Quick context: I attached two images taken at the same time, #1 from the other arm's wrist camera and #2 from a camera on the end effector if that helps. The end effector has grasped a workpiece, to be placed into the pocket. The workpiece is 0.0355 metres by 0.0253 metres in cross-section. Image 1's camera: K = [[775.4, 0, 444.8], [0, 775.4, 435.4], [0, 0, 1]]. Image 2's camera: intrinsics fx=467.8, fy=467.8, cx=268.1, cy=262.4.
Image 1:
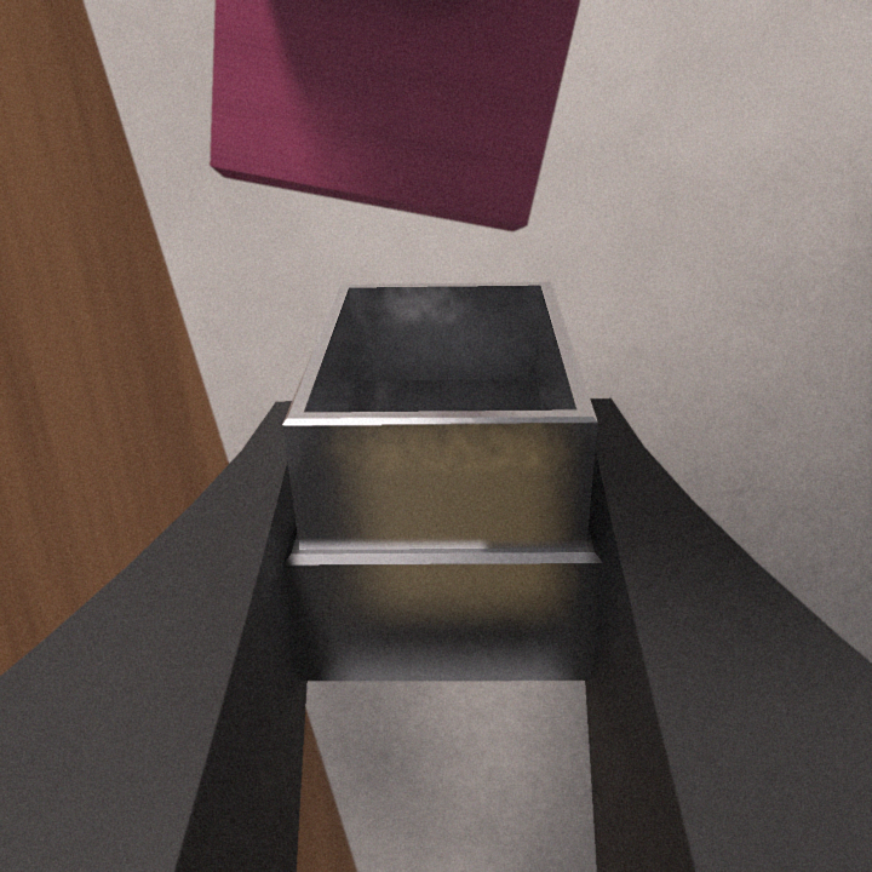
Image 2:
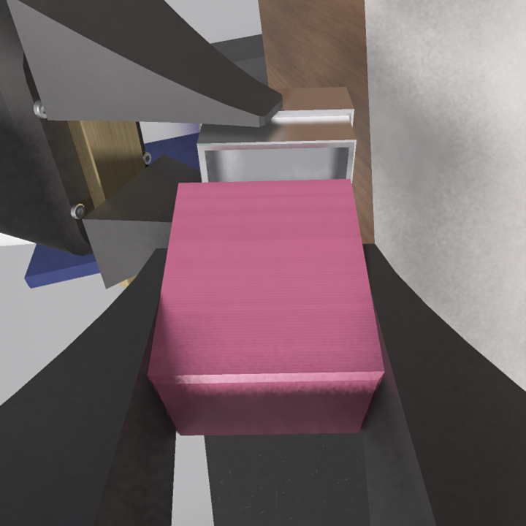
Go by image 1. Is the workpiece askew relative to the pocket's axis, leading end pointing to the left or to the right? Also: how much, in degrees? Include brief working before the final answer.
Leading end at (386, 165)
10 mm back along its center line: (402, 55)
If it were straight, that would be at (381, 53)
The difference has a component of 21.1 px to the right
At about 10.75 px/mm, that's 21.1 / 10.75 = 2.0 mm
Its rear end leans asin(2.0 / 10) = 12° that way, so its leading end points to the left
Answer: 12 degrees left
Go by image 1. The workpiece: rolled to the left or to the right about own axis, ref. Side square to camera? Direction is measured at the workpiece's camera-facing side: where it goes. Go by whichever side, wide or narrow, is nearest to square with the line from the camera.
left
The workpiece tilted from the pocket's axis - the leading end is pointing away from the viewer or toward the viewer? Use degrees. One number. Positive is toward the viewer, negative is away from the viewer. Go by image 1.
-1
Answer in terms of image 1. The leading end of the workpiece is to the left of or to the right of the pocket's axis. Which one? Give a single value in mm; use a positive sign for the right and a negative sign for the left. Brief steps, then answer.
Leading end at (386, 165), pocket at (442, 337)
Gap along the axis ≈ 19.6 mm
Pushed straight in, it lands at (396, 348)
Its miss has a component of 46.7 px to the left
Scale that way ≈ 8.82 px/mm
Offset = 46.7 / 8.82 = 5.3 mm
Answer: -5.3
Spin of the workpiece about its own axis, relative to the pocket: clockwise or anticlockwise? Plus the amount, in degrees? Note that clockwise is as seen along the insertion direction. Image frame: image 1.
0 degrees
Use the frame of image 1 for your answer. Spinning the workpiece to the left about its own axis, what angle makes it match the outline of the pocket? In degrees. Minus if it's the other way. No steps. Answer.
0
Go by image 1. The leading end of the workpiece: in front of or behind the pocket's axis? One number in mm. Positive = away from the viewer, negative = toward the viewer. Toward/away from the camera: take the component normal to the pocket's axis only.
-2.5
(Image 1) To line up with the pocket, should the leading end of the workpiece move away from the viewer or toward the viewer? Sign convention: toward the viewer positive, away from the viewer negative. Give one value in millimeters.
-2.5
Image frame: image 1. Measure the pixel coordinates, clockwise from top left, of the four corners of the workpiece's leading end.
(224, 177), (298, 119), (494, 157), (513, 232)
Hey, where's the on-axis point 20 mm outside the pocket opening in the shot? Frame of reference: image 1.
(439, 155)
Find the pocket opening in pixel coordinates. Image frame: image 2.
(277, 193)
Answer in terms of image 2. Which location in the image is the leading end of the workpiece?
(266, 220)
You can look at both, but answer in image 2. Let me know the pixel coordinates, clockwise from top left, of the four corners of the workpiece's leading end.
(184, 183), (345, 179), (335, 251), (199, 254)
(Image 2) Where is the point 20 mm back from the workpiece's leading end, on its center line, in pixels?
(266, 292)
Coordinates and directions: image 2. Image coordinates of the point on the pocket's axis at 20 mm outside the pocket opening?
(278, 238)
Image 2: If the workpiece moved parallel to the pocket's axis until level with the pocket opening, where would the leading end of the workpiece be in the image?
(266, 176)
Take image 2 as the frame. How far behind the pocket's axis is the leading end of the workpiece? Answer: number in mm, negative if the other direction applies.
-5.1
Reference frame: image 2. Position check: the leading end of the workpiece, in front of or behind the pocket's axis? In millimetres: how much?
5.1 mm in front
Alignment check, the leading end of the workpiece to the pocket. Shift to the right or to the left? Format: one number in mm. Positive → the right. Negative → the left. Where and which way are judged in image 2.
2.8
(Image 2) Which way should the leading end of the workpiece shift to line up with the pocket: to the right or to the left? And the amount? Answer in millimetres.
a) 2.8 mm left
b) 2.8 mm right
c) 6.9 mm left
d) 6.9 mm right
b
